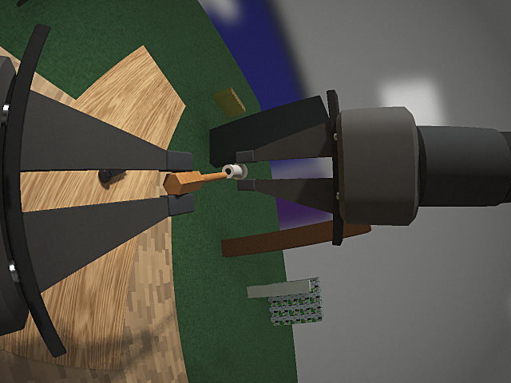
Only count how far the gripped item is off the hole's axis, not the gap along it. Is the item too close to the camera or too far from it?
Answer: Too close
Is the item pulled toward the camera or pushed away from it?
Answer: pulled
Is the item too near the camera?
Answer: Yes
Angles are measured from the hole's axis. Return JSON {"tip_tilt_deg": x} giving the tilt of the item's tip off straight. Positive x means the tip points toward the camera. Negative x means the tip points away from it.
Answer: {"tip_tilt_deg": -8}
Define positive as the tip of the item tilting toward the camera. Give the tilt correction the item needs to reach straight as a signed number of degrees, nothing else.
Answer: 8
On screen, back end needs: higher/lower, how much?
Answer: Higher, 2°
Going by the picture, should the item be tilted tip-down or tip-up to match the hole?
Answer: tip-down
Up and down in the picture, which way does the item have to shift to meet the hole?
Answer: Up
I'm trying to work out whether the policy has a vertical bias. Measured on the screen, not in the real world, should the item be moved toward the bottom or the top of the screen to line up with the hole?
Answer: Top
